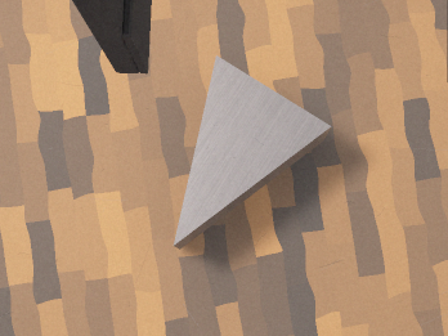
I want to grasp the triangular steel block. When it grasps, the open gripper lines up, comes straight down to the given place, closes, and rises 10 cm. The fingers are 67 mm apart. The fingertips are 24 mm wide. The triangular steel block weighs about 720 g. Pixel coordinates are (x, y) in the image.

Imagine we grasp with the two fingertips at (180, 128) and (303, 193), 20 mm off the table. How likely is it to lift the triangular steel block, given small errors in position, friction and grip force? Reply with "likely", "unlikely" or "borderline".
likely
